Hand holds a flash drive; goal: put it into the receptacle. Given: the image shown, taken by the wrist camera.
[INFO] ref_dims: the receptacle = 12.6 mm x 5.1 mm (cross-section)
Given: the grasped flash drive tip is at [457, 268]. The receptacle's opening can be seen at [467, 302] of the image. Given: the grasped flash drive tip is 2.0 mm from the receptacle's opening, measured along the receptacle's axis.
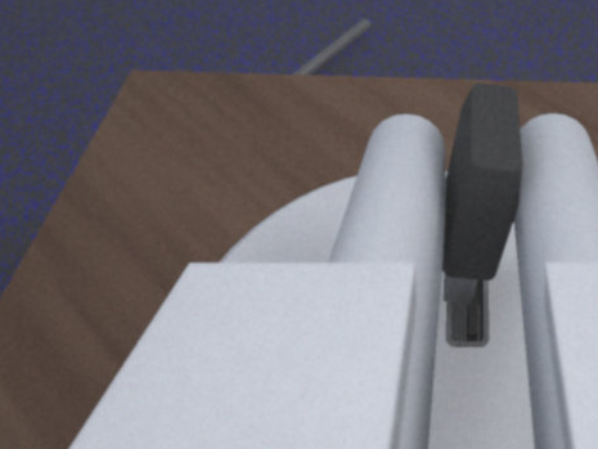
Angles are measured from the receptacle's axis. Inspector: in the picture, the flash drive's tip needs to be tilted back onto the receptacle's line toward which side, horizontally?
Right
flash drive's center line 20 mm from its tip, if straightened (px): [460, 193]
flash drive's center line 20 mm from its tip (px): [477, 194]
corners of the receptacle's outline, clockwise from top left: [453, 265], [483, 266], [483, 341], [450, 341]
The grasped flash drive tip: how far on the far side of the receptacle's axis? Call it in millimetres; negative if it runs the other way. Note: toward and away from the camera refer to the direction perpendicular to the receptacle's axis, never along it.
4.6
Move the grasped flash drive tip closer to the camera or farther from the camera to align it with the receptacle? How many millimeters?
4.6 mm closer
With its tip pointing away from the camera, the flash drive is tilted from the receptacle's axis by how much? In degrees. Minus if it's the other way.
0
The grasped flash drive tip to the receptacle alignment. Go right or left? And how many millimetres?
1.9 mm right
